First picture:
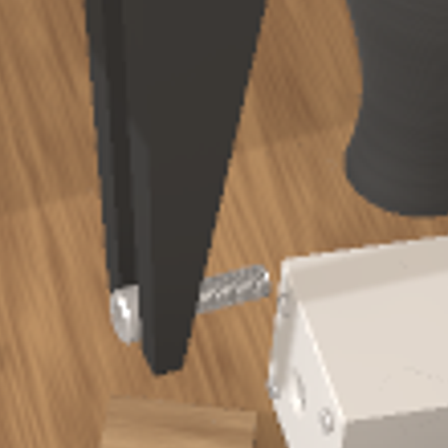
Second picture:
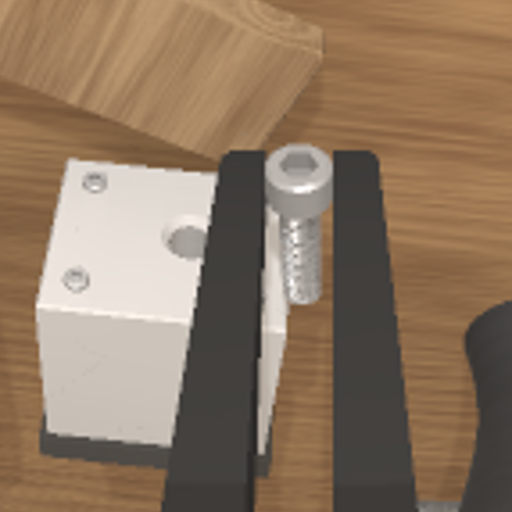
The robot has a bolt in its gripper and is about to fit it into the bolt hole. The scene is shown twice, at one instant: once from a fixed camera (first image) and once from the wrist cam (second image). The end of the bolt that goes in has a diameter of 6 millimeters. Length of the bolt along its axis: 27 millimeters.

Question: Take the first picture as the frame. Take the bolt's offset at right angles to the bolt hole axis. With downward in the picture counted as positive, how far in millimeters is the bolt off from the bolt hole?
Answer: -20 mm

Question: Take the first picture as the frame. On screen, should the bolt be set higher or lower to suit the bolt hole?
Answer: lower

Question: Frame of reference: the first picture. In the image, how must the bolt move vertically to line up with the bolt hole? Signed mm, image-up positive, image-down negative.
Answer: -20 mm

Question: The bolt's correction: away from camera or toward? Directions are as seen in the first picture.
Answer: Toward the camera.

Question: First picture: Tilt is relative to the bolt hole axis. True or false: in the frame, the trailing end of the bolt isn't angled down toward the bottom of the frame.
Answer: False

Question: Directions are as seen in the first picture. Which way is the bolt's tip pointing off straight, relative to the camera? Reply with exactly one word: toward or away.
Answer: away
